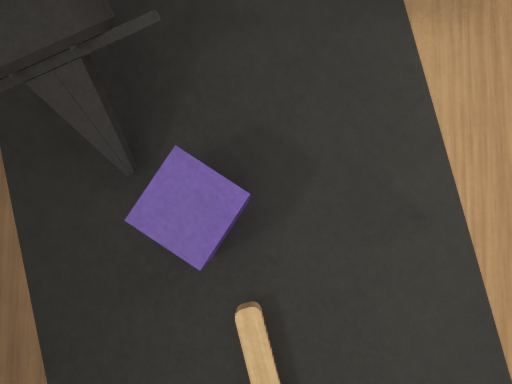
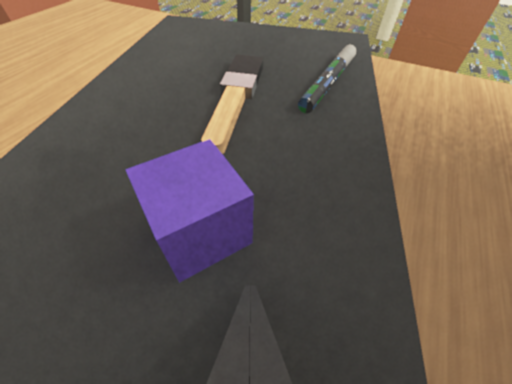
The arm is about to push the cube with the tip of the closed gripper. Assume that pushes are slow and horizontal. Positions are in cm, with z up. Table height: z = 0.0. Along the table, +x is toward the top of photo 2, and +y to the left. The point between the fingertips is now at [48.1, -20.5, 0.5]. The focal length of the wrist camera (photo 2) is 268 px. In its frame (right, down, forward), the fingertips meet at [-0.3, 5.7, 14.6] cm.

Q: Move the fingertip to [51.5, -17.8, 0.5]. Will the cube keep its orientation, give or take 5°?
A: Yes.

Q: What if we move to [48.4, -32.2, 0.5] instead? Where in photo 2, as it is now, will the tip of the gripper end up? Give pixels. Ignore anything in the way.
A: [461, 292]

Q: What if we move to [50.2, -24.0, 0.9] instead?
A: [311, 258]
